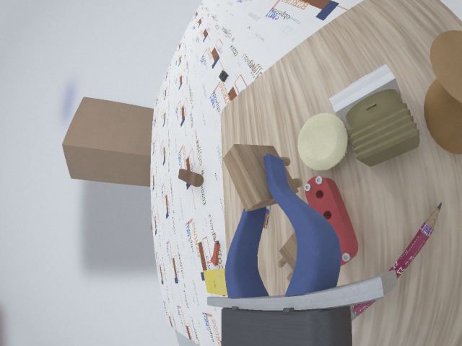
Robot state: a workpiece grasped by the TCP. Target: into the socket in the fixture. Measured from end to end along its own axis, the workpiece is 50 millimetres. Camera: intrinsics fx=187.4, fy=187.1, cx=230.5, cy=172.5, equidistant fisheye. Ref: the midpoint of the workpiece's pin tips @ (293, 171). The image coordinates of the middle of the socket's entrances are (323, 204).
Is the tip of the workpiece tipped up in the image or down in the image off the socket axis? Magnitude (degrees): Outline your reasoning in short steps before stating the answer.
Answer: Tip at (293, 171)
30 mm back along its center line: (265, 174)
If it were straight, that would be at (262, 166)
The difference has a component of 8.5 px down in the image
At about 1.67 px/mm, that's 8.5 / 1.67 = 5.1 mm
Its tail end leans asin(5.1 / 30) = 10° that way, so its tip points up in the image
Answer: Up, 10 degrees
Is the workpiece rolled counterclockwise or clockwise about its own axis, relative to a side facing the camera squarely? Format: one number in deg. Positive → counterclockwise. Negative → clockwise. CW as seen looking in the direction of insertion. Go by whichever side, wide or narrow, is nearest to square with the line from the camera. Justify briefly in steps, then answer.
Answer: Across its tip, its midline runs from (285, 157) to (301, 186)
Square to the camera, that would run from (291, 154) to (294, 188)
So it's rolled about 27° counterclockwise
Answer: 27
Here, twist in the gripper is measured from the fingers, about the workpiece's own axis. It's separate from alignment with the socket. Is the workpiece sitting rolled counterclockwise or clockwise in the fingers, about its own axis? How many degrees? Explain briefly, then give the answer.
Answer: Across its tip, its midline runs from (285, 157) to (301, 186)
Square in the fingers, that would run from (285, 157) to (300, 186)
So it's rolled about 1° counterclockwise
Answer: Counterclockwise, 1 degree
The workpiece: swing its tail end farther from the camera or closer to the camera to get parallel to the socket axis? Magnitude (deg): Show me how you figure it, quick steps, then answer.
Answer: If it were straight, the workpiece would be seen about 38° from end-on
It's seen about 34° from end-on
Its tail end leans 38 - 34 = 4° closer to the camera, so its tip points farther from the camera
Answer: Farther, 4 degrees
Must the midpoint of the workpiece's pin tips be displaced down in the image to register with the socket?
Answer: Yes
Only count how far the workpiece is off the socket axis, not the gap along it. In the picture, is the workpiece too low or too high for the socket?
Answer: It's too high in the picture.
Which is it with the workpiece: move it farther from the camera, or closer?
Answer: Move it closer to the camera, 12.7 mm.
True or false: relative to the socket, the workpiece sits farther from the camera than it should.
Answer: True
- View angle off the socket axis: 28 degrees
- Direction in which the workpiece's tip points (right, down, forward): [0.80, -0.07, 0.60]
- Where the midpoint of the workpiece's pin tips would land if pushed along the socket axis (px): (312, 175)
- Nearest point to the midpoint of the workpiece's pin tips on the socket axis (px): (304, 205)
